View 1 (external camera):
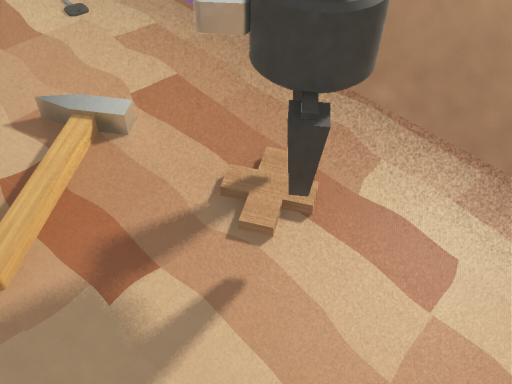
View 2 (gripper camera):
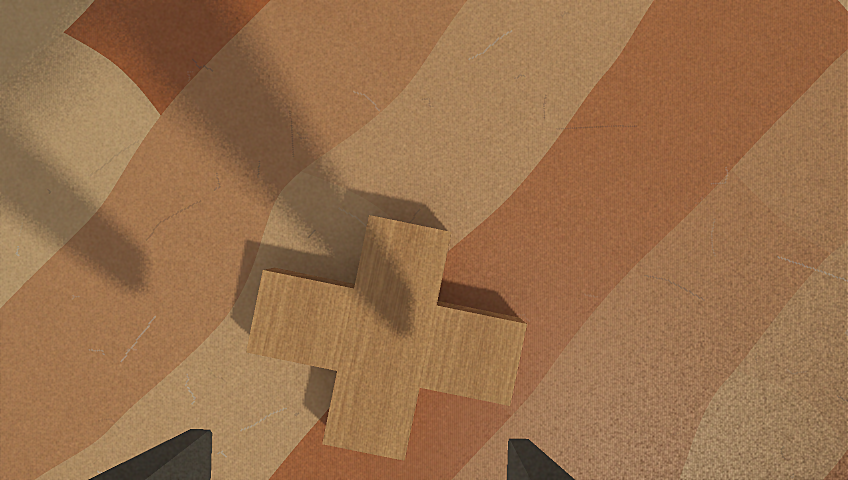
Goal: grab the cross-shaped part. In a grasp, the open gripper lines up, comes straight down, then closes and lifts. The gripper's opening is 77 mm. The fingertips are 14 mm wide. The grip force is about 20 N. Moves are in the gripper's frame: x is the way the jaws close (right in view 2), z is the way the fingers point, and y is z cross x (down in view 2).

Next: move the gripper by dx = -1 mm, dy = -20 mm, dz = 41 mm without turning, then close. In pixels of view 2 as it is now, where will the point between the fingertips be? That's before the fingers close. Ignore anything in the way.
[375, 342]

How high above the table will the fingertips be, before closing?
8 mm

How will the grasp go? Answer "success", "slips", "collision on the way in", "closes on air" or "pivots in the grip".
collision on the way in
